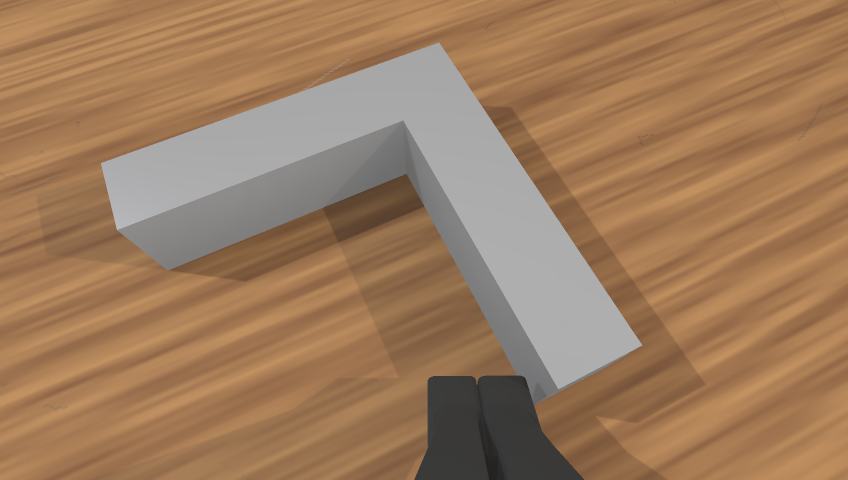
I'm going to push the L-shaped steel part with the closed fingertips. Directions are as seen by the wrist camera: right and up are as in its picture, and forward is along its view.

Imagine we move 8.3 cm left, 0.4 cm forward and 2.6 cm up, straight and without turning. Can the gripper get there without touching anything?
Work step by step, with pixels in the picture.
Path of the gripper's tip: (475, 398) to (63, 263)
Height above the table: 1.2 cm to 2.0 cm
Nothing is in the way.
Answer: Yes.
